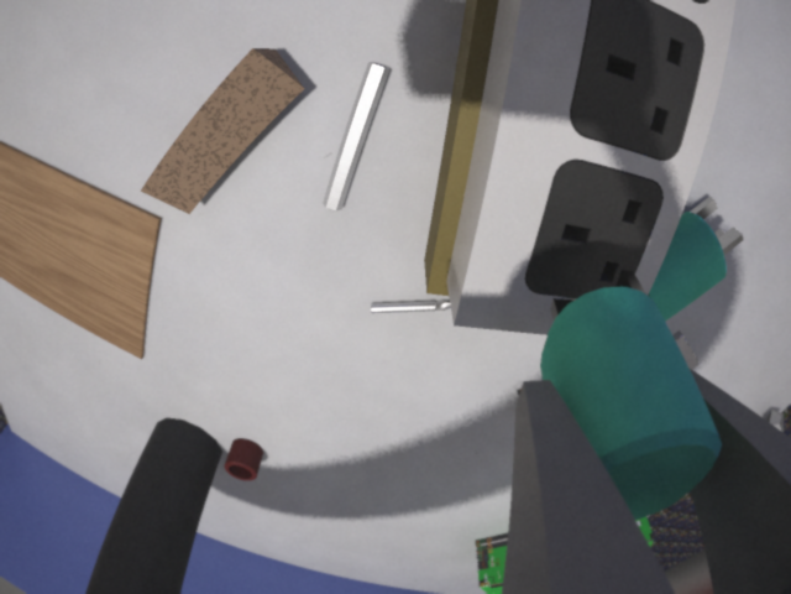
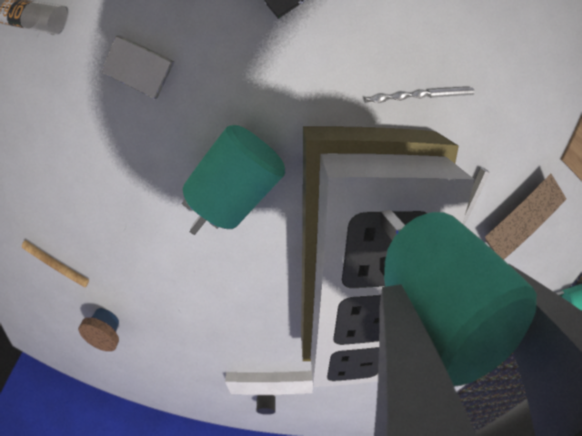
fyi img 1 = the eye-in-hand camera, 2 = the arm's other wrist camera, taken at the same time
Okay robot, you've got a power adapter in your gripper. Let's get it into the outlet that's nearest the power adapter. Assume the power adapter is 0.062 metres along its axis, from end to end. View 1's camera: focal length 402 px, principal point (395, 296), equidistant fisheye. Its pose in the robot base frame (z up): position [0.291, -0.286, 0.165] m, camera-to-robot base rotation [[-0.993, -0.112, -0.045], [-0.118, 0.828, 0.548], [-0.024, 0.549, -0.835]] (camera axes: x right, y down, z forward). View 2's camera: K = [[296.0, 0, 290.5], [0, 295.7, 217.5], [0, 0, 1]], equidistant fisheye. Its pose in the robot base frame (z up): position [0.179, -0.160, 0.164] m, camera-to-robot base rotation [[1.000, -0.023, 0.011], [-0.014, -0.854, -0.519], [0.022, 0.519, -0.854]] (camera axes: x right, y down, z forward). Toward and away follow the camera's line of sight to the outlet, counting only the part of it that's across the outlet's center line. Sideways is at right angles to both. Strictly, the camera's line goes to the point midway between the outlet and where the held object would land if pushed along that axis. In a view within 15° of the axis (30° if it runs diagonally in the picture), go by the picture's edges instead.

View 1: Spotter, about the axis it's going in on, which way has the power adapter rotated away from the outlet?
Counterclockwise
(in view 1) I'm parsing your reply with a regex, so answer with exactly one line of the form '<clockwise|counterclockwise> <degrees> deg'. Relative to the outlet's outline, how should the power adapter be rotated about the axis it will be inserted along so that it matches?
clockwise 7 deg
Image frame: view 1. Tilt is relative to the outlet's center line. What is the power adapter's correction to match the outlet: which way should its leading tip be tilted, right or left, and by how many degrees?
Left, 7 degrees
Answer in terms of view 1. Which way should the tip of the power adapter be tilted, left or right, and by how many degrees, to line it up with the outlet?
Left, 7 degrees
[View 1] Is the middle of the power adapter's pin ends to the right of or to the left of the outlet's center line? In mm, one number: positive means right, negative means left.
-15.4
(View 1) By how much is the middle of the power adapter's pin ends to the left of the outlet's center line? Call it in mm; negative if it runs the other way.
15.4
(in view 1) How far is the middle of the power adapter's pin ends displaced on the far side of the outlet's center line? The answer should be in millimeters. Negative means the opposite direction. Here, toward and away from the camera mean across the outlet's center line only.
8.9
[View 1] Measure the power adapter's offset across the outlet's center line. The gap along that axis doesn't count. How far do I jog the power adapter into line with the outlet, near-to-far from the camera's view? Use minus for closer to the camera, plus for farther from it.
-8.9 mm
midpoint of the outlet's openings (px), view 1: (596, 238)
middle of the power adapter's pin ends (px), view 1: (585, 305)
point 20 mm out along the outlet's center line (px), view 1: (624, 269)
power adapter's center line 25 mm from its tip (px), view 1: (607, 364)
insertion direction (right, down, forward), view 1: [0.02, -0.55, 0.84]
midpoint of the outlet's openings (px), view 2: (385, 252)
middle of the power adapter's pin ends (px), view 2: (404, 236)
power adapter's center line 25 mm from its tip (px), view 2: (433, 271)
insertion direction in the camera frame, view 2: [-0.02, -0.52, 0.85]
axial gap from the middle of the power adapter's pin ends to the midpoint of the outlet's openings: 11.8 mm
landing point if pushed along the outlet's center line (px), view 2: (396, 221)
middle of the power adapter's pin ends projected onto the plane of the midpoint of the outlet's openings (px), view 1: (573, 284)
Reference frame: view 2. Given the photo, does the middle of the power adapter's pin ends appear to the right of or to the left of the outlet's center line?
right
